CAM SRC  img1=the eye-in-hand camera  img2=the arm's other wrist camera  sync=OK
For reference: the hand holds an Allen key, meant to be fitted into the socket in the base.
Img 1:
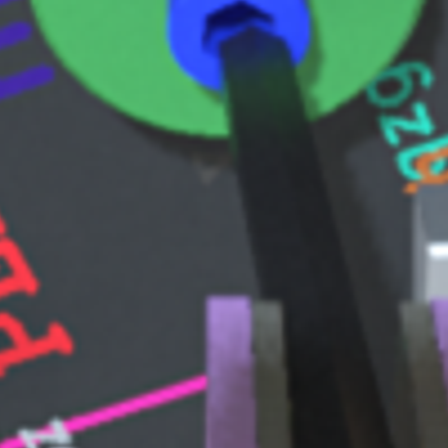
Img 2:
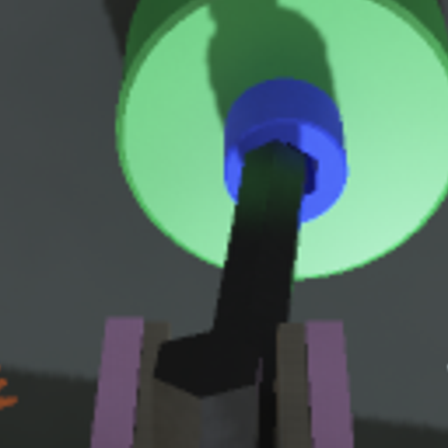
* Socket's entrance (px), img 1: [239, 34]
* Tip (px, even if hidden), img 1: [251, 56]
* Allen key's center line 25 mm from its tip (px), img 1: [286, 208]
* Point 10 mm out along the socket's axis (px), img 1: [241, 90]
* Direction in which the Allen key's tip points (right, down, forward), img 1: [-0.09, -0.46, 0.88]
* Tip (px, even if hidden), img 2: [275, 167]
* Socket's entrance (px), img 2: [285, 174]
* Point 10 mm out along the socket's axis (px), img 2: [287, 219]
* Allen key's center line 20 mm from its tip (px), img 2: [261, 262]
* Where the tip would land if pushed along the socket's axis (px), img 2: [275, 161]
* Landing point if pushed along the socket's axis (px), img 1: [251, 48]
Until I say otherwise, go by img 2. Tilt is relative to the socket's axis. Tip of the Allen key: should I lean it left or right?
Left.
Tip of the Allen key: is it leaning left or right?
Right.
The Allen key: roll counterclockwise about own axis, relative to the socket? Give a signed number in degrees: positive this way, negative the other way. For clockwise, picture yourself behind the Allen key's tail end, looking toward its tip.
+2
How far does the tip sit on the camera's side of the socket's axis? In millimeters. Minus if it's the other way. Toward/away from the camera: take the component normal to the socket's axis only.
+2
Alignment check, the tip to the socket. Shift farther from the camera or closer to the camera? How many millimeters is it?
2 mm farther
